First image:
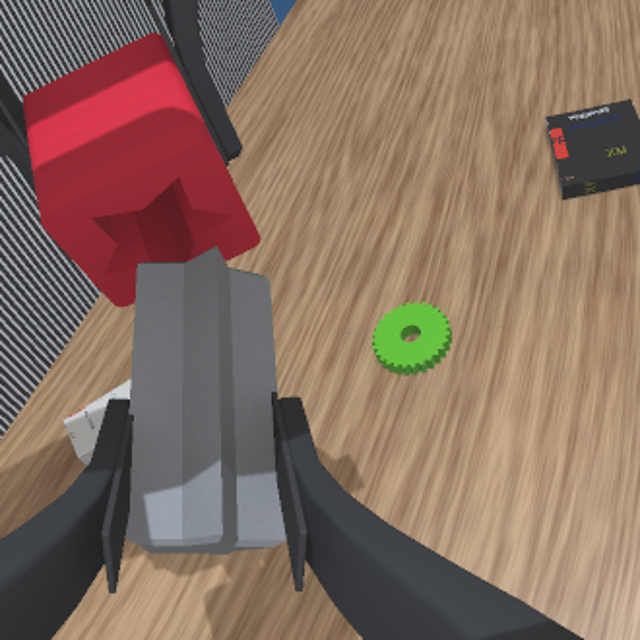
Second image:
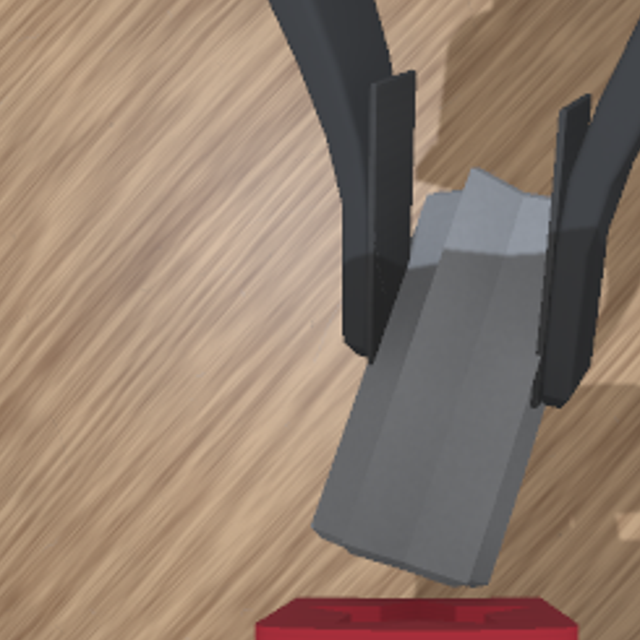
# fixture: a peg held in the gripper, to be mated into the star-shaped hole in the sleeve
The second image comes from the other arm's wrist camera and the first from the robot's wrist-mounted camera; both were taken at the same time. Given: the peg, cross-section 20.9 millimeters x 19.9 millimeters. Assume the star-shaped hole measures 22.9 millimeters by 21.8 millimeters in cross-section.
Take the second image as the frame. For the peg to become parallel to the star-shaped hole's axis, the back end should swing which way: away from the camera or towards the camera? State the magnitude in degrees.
0°
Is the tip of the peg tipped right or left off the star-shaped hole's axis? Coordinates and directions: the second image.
Left
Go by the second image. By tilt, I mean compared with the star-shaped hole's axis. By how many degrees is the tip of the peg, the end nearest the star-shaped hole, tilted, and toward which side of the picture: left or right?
18° to the left
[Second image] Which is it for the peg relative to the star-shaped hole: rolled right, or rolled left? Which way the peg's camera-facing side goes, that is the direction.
Right
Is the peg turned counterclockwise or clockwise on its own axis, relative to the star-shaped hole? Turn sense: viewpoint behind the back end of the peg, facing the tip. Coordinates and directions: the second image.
Counterclockwise
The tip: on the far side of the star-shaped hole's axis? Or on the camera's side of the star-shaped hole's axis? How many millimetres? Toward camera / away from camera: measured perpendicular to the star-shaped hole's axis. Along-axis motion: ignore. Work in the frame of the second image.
Far side, 9.4 mm
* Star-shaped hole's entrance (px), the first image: (159, 233)
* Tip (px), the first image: (199, 277)
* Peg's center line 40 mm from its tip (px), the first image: (201, 529)
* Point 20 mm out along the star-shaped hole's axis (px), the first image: (198, 341)
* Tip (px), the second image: (398, 565)
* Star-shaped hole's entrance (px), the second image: (417, 611)
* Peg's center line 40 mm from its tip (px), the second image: (509, 229)
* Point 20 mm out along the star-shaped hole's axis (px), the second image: (417, 409)
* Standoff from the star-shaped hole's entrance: 4.0 mm
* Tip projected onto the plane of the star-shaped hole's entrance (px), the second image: (398, 602)
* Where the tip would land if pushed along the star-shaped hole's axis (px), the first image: (192, 258)
